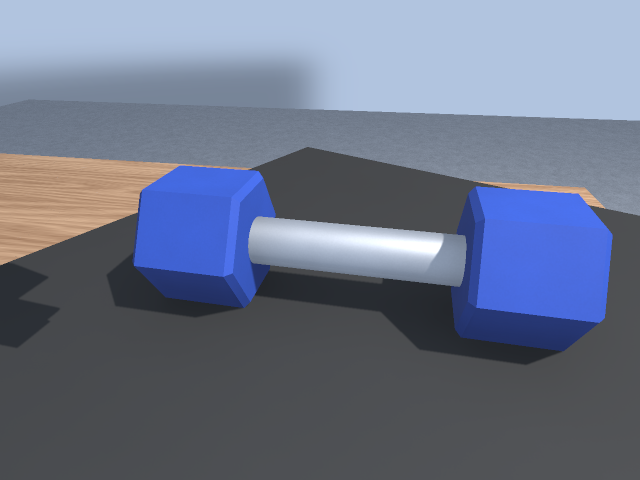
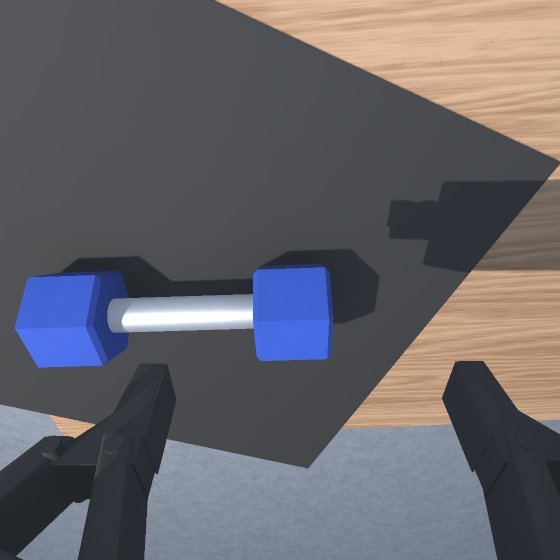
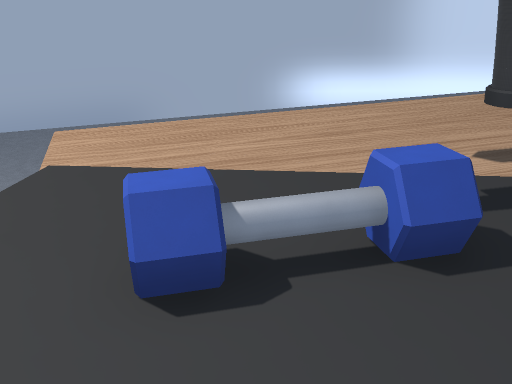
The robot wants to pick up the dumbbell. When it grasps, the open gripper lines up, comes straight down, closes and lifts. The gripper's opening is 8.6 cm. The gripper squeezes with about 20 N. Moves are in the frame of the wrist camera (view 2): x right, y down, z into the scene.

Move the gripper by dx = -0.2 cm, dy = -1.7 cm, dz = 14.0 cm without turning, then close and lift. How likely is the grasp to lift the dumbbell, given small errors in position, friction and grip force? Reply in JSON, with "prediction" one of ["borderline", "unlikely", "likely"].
{"prediction": "unlikely"}

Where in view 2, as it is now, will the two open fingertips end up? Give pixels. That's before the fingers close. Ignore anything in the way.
[226, 301] and [355, 300]

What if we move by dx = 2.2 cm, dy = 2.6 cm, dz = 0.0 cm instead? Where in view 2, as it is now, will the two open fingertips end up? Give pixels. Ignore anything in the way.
[243, 464] and [519, 462]

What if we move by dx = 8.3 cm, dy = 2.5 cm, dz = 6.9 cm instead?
[381, 395] and [557, 394]
